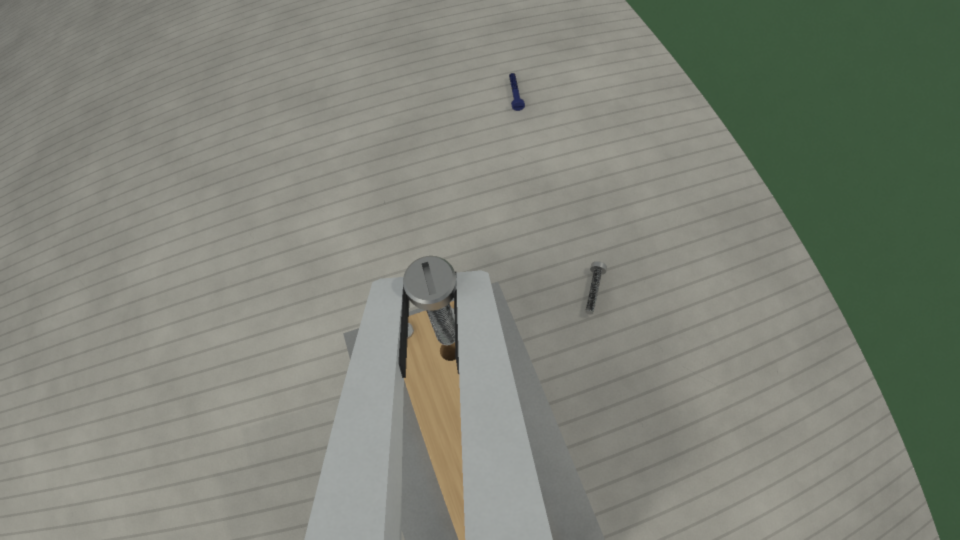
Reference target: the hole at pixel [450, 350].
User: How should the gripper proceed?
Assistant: Move the gripped component 9.8 mm to the far side. Then push it straight in.
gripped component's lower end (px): x=447, y=335
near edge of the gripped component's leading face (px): x=449, y=345
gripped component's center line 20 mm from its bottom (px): x=438, y=308
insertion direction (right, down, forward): [0.03, 0.47, 0.88]
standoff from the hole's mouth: 39.4 mm
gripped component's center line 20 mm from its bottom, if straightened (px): x=440, y=305
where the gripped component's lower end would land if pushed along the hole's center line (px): x=457, y=376
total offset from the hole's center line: 9.8 mm
